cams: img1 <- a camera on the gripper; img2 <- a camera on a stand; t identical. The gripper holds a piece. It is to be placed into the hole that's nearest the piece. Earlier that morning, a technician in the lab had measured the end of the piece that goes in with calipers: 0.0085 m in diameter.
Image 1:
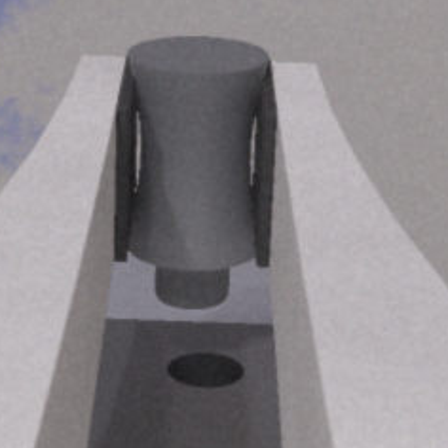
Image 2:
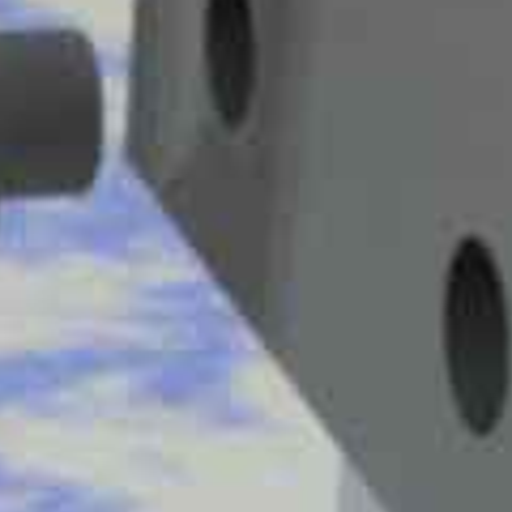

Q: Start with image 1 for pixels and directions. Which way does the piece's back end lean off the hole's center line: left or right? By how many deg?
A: 0°
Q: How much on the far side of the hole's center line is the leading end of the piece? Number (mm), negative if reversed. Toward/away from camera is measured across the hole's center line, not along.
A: 2.7
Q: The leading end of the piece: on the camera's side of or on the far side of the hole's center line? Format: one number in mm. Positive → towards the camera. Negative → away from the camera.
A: -2.7
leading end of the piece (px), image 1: (191, 294)
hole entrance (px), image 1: (205, 369)
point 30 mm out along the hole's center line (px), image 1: (215, 121)
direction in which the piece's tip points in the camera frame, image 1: [-0.02, 0.95, 0.31]
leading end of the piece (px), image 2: (83, 111)
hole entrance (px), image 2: (229, 43)
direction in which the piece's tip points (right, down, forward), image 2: [0.96, -0.02, 0.27]
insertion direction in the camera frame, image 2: [0.96, -0.01, 0.27]
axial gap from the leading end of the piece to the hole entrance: 8.1 mm
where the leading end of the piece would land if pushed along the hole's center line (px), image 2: (236, 105)
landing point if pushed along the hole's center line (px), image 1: (189, 358)
